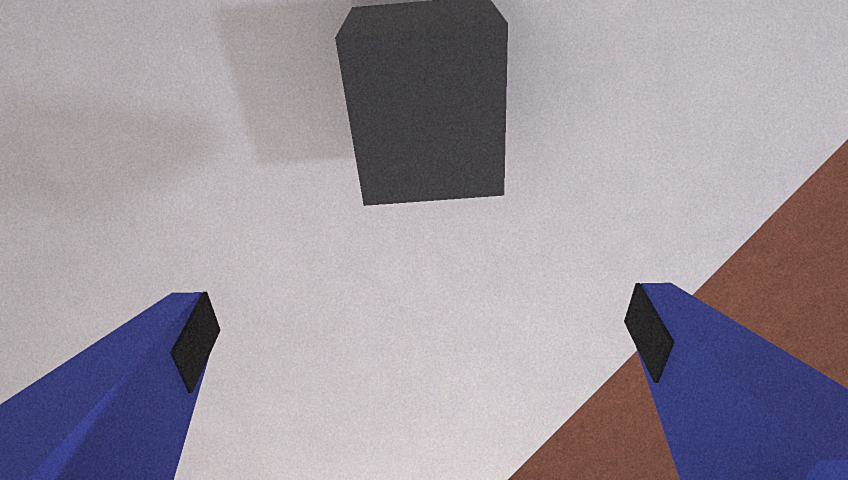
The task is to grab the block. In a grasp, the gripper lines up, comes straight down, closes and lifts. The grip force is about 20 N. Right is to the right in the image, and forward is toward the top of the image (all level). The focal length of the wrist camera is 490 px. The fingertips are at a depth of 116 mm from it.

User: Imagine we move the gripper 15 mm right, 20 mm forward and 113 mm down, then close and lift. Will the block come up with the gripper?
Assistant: Yes.

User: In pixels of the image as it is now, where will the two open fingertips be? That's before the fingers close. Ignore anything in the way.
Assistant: [333, 79] and [577, 75]

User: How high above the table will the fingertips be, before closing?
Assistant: 26 mm

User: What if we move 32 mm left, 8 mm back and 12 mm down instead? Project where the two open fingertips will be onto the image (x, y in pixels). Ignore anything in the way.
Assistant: [114, 300] and [485, 293]

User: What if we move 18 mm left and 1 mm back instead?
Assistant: [138, 314] and [552, 305]

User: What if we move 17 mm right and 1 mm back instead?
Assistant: [286, 312] and [698, 303]

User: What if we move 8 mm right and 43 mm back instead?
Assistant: [279, 420] and [620, 413]

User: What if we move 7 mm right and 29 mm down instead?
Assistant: [272, 239] and [615, 232]

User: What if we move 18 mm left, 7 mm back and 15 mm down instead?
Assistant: [172, 292] and [537, 284]

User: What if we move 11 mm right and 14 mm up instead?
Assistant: [245, 354] and [703, 345]
